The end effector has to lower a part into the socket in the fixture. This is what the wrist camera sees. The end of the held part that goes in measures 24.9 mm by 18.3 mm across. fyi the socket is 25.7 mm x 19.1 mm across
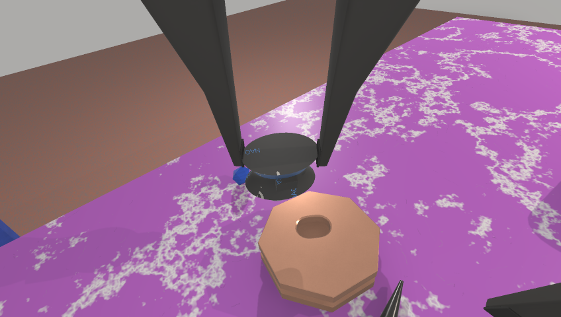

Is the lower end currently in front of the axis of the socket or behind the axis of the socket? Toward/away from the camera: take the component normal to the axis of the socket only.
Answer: behind
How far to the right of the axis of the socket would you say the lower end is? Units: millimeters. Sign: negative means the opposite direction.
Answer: -22.9
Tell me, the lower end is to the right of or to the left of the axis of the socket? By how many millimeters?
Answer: 22.9 mm left
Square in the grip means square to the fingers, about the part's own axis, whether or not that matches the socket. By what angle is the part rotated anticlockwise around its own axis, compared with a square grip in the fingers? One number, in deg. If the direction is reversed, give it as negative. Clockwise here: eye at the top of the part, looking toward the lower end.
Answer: 14
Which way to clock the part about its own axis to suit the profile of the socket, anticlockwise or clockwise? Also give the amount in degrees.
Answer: 8 deg clockwise
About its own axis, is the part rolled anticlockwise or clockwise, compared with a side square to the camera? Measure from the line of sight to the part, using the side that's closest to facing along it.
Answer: anticlockwise
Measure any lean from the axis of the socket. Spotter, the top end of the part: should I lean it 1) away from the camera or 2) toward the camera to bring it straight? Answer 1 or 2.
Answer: 1
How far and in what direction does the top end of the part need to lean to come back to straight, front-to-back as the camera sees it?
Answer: 8° away from the camera
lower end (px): (280, 190)
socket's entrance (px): (313, 226)
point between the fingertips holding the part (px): (280, 161)
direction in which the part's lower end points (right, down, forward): [0.00, 0.68, 0.73]
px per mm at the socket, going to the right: 1.3
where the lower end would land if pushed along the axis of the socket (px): (283, 214)
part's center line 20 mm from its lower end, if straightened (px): (278, 170)
